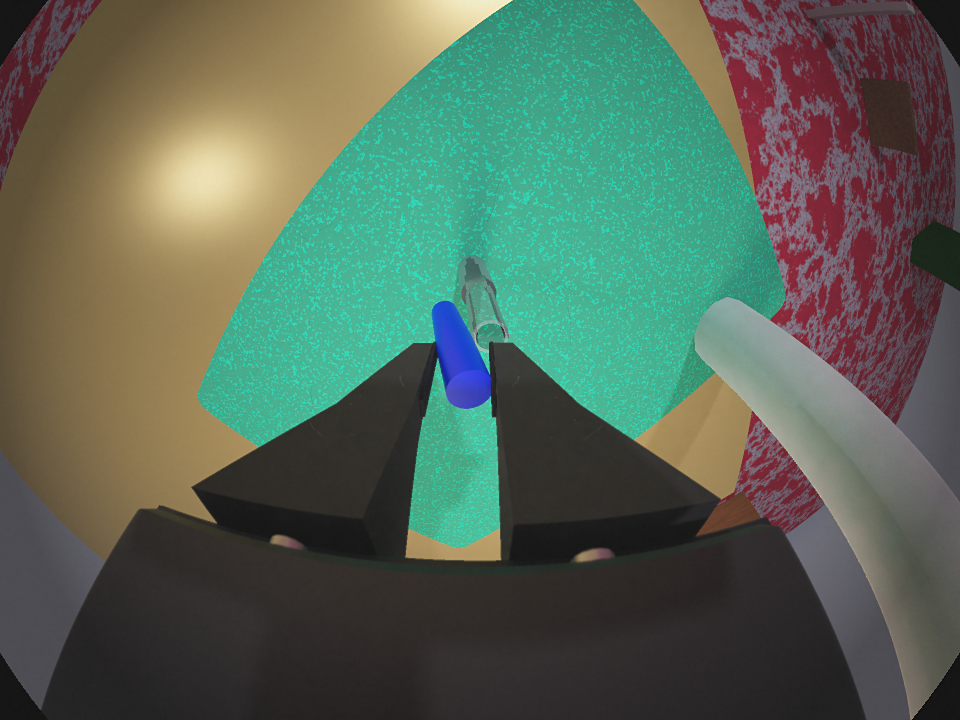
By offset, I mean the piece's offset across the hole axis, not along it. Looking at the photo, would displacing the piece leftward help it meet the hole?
No
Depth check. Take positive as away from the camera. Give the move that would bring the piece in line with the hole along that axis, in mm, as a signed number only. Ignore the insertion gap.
+16.5
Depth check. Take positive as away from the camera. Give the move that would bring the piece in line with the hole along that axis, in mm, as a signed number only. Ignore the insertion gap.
+16.5
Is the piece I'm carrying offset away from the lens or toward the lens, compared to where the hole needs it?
It's offset toward the lens.
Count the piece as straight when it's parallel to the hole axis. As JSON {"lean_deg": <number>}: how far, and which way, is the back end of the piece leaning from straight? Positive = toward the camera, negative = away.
{"lean_deg": -4}
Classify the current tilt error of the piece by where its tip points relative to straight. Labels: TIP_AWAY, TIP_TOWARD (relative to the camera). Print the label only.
TIP_TOWARD
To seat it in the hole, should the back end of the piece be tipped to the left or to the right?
left
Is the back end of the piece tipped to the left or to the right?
right
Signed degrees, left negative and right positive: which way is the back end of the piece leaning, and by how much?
+7°
